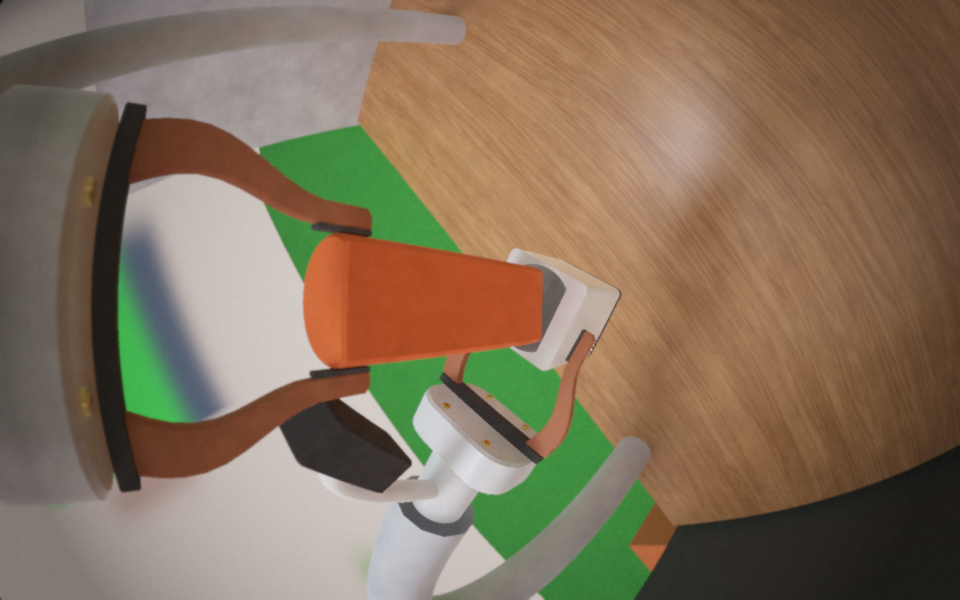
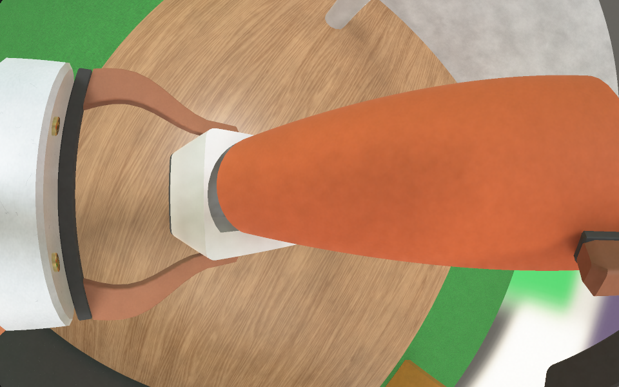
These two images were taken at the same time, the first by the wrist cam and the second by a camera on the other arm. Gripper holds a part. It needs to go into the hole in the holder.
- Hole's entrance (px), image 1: [529, 308]
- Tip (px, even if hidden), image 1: [523, 305]
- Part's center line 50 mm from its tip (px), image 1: [456, 303]
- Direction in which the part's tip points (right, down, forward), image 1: [0.63, 0.02, 0.78]
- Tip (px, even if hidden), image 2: [260, 186]
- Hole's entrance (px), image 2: [258, 194]
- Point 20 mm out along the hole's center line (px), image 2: [292, 194]
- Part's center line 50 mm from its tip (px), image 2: [377, 179]
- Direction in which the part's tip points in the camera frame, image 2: [-0.75, 0.01, 0.66]
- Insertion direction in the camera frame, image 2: [-0.75, 0.00, 0.66]
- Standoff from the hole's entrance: 1.1 mm
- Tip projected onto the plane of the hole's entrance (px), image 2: [258, 186]
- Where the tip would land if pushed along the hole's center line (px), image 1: [524, 305]
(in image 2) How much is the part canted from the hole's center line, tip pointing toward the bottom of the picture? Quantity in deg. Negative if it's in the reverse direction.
1
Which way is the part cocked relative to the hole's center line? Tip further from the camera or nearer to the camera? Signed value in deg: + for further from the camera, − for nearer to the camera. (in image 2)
0
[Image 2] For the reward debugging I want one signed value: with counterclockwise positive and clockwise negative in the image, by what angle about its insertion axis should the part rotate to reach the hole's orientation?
-27°
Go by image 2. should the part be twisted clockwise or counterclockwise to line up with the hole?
clockwise
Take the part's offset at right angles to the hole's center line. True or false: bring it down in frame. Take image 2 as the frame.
True
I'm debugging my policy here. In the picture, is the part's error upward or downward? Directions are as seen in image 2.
Upward
